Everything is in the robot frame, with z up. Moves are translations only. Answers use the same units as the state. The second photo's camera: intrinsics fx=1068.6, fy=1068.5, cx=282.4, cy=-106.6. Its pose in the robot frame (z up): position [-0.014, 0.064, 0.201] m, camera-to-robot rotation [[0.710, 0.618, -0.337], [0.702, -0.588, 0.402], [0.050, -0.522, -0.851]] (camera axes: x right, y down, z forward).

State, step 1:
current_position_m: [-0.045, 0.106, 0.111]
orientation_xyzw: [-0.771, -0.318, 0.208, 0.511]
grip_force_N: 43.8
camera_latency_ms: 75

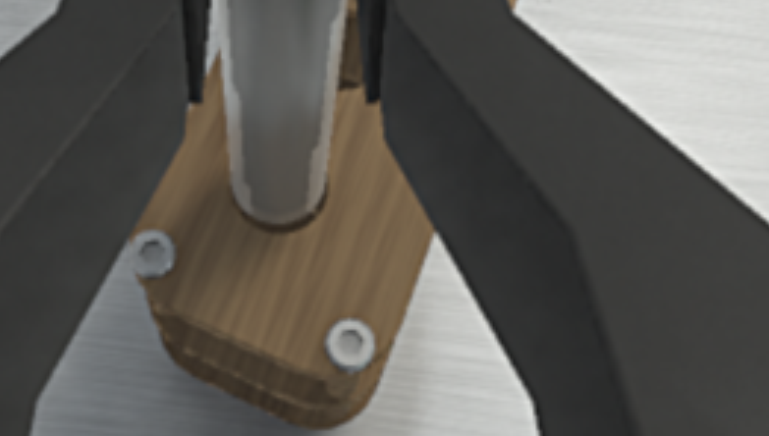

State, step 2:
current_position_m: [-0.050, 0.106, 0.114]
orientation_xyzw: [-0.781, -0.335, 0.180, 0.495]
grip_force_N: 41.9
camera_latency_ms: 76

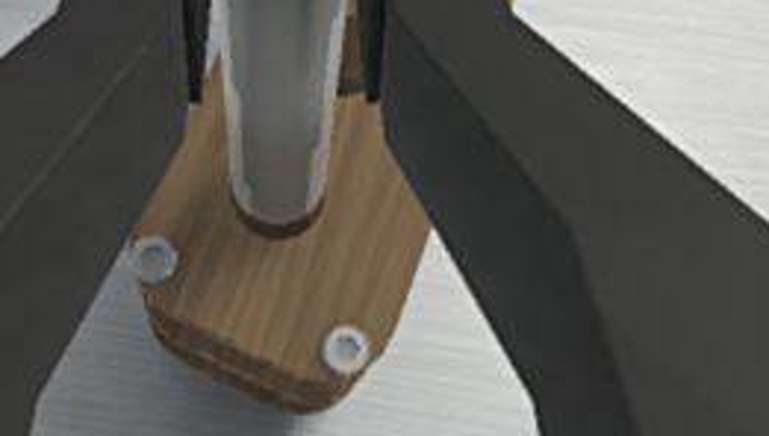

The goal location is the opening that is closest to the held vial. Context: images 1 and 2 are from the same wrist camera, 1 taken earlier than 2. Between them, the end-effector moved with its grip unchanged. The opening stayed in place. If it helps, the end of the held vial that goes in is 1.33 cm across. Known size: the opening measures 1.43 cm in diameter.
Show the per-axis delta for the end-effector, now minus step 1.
[-0.005, 0.000, 0.003]
